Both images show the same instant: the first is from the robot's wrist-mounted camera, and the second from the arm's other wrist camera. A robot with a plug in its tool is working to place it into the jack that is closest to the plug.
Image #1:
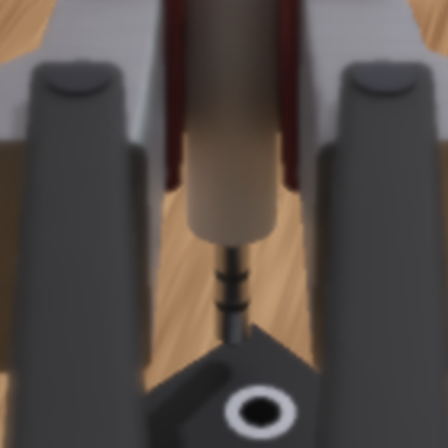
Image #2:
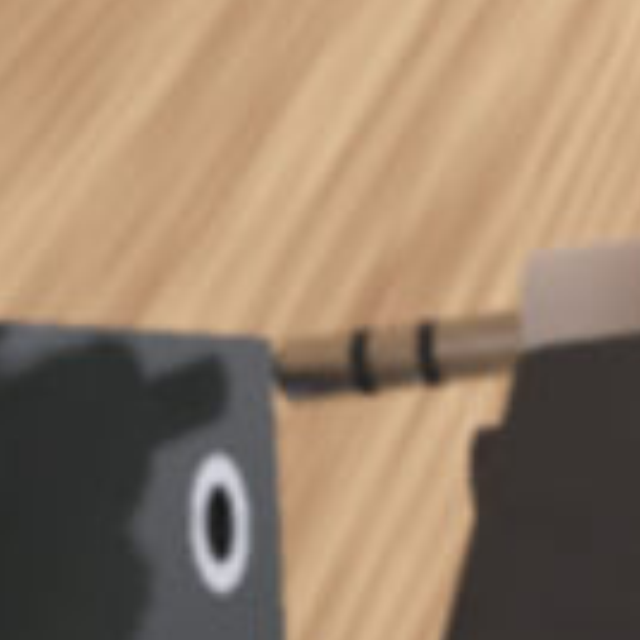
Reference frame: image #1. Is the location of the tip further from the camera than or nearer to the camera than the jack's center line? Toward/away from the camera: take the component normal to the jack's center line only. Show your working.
Image #1: tip at (232,337), jack at (260,412)
Image #2: tip at (282,373), jack at (219,523)
Let g be the gap along the axis, d the offset away from image #1's camera, and s the offset to the right in image #1
s ≈ -2.9 mm
In image #1 it looks 7.0 mm out along the axis: 0.72 g + 0.69 d + 0.01 s = 7.0
In image #2 it looks -7.5 mm across the axis (down is positive): -0.73 d + 0.68 s = -7.5
Solving: g = 2.5 mm, d = 7.6 mm
Answer: Further

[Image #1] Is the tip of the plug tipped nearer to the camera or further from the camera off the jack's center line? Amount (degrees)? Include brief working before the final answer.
If it were straight, the plug would be seen about 48° from end-on
It's seen about 53° from end-on
Its rear end leans 53 - 48 = 5° further from the camera, so its tip points nearer to the camera
Answer: Nearer, 5 deg
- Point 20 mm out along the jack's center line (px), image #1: (262,246)
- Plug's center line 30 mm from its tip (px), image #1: (232,74)
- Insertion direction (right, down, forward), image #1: [0.00, 0.91, 0.41]
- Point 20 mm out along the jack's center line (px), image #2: (600,498)
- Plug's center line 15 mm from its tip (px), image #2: (564,336)
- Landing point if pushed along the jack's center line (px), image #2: (236,376)
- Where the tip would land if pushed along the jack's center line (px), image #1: (232,357)

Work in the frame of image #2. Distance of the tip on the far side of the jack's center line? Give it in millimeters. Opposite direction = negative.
+3.2

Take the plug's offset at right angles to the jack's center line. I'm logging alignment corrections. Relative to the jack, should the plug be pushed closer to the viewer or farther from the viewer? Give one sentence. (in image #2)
It should be pushed closer to the viewer.
